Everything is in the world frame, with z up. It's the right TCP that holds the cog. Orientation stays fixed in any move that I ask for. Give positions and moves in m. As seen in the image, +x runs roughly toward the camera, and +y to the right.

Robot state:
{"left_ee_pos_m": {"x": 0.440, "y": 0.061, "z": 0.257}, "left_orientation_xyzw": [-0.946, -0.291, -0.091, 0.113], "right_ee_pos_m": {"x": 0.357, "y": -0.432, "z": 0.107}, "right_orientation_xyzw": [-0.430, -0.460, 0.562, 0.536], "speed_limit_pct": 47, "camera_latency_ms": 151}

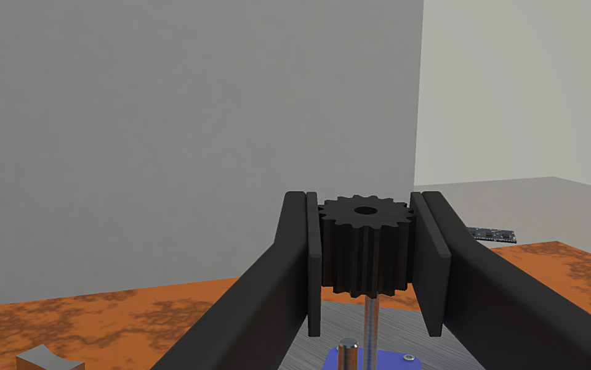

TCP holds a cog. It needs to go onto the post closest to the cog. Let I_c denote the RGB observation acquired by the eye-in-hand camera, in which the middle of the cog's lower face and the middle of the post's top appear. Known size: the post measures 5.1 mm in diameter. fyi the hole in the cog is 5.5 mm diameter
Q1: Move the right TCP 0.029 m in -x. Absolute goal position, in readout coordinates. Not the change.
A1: {"x": 0.328, "y": -0.432, "z": 0.107}
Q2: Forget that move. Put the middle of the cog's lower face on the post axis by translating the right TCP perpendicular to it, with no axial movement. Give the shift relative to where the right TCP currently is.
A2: {"x": 0.000, "y": -0.003, "z": 0.000}
